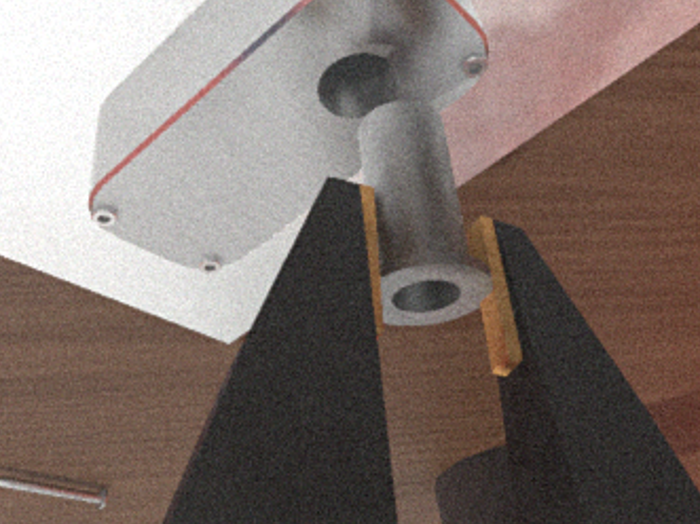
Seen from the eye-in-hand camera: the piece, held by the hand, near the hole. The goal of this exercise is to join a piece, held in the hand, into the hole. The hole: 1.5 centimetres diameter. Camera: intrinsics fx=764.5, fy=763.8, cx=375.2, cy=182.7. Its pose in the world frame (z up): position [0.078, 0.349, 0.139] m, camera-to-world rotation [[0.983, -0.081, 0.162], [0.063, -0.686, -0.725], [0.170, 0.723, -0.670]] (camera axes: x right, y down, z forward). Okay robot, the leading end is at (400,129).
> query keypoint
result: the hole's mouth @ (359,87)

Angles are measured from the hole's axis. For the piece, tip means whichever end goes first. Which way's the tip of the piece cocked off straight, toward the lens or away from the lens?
Toward
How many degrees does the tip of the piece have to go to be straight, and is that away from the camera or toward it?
7°, away from the camera
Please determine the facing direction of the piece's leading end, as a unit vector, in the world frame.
[0.06, 0.14, -0.99]
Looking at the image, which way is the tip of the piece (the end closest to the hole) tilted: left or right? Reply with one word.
right
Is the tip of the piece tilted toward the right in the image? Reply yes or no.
yes
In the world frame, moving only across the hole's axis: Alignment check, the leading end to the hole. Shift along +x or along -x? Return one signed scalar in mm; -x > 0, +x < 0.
+5.9
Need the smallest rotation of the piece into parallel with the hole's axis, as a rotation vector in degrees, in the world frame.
[-8, 3, 0]
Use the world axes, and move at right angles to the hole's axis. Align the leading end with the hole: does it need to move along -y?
No
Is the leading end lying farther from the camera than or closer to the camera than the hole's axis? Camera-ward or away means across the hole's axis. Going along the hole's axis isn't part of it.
Farther
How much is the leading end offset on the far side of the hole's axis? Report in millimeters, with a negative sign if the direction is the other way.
+3.4
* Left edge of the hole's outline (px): (318,98)
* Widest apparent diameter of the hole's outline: 84 px
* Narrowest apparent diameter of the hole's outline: 64 px
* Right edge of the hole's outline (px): (399,76)
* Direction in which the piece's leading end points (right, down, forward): [-0.10, -0.81, 0.57]
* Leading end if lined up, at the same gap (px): (367,123)
